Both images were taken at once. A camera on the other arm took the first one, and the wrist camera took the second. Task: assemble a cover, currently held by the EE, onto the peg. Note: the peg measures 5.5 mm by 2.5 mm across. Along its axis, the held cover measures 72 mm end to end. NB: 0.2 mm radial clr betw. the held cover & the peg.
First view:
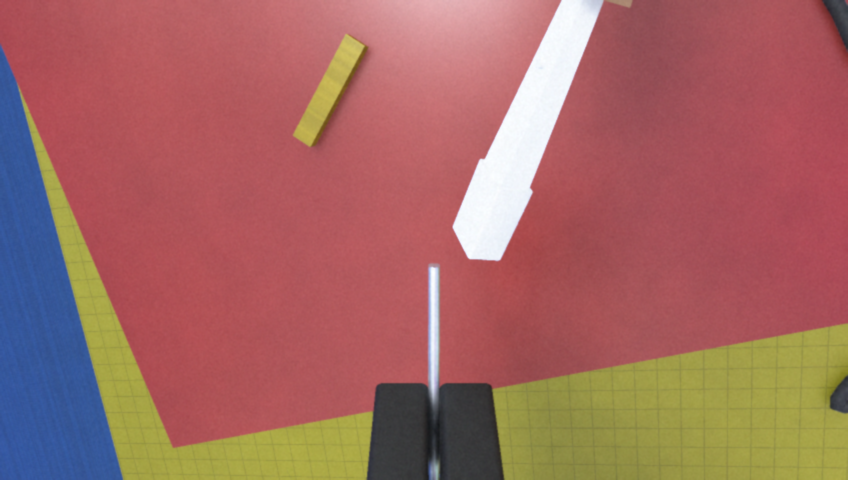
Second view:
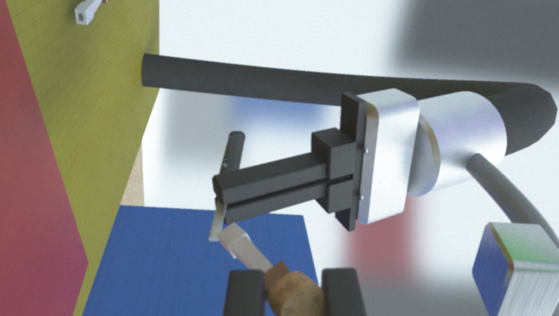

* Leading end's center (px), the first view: (475, 244)
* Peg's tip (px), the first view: (434, 265)
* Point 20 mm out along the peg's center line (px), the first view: (434, 170)
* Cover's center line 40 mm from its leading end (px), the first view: (561, 48)
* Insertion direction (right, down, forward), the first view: [0.00, 0.99, 0.13]
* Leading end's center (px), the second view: (228, 233)
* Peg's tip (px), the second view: (214, 239)
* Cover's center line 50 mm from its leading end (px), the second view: (274, 279)
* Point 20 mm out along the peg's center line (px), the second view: (207, 269)
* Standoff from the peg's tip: 5.8 mm
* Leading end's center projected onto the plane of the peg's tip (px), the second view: (229, 226)
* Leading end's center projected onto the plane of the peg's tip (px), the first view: (475, 272)
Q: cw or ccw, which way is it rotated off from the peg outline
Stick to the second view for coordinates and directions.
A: ccw
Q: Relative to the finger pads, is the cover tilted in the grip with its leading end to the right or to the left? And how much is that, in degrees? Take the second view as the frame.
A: Left, 27°
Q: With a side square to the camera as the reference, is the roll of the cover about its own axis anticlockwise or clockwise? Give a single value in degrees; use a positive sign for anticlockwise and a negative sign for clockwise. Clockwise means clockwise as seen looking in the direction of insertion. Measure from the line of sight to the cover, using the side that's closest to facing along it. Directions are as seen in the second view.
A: -13
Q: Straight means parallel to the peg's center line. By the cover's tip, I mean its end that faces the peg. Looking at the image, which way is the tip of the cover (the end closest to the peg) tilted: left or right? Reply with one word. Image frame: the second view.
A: left
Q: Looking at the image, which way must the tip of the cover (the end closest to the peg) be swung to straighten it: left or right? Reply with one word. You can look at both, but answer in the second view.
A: right
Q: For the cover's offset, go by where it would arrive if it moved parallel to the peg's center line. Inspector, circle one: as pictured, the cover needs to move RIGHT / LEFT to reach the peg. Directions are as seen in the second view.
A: Left
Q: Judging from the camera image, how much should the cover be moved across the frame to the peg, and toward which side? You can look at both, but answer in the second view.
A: 6.3 mm toward the left
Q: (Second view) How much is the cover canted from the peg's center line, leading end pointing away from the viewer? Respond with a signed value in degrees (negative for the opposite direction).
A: +25
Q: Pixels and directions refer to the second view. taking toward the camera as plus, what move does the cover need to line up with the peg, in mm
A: -9.9 mm
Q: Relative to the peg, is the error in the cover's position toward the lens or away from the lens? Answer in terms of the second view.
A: Toward the lens
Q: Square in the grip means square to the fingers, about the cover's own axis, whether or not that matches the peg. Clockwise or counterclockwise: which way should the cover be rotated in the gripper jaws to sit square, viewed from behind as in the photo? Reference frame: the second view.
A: Clockwise
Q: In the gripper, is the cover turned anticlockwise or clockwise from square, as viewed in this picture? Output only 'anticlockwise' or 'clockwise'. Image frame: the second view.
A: anticlockwise
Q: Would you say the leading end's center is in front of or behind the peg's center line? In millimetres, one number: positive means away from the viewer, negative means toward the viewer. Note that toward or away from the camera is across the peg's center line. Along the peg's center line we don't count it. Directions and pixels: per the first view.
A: -8.1
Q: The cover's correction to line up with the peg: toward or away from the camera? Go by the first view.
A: Away
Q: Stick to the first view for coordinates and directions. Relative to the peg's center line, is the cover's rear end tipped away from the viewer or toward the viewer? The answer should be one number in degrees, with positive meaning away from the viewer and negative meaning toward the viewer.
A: -27
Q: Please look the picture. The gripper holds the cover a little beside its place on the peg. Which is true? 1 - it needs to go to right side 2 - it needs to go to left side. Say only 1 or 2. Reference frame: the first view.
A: 2
